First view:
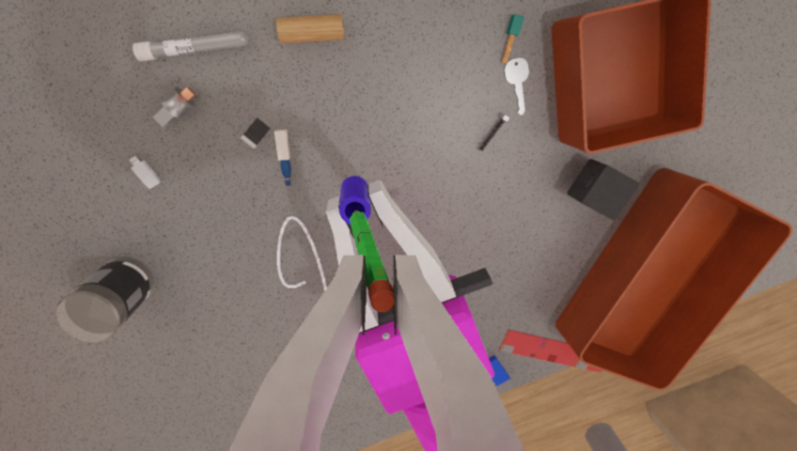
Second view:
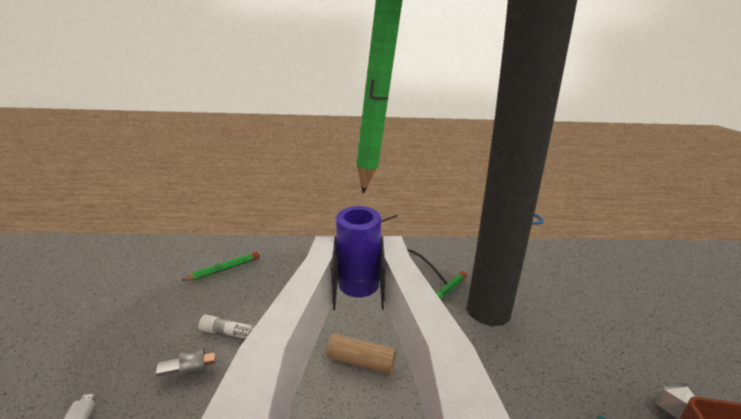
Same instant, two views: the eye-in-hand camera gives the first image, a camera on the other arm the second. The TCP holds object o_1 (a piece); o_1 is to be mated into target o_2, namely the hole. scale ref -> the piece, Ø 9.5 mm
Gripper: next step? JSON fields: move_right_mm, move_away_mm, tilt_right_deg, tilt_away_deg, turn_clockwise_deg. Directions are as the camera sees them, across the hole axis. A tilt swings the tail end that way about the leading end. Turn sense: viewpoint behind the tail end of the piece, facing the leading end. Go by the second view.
{"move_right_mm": -2.0, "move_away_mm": -3.5, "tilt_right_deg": -7, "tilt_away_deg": 0, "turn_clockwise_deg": 0}
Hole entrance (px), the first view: [355, 211]
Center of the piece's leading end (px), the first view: [355, 211]
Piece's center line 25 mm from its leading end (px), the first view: [361, 229]
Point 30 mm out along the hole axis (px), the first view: [355, 234]
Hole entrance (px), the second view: [358, 216]
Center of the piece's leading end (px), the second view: [363, 192]
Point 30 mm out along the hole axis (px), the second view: [358, 147]
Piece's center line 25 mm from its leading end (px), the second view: [371, 133]
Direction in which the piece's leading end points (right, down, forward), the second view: [-0.12, 0.87, 0.48]
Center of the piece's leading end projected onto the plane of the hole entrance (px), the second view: [363, 212]
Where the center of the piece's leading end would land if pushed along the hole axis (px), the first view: [355, 204]
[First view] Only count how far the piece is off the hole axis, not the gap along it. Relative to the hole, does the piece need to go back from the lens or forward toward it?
Back from the lens, 4.0 mm.
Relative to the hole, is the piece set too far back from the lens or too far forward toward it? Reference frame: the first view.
Too far forward toward the lens, 4.0 mm.
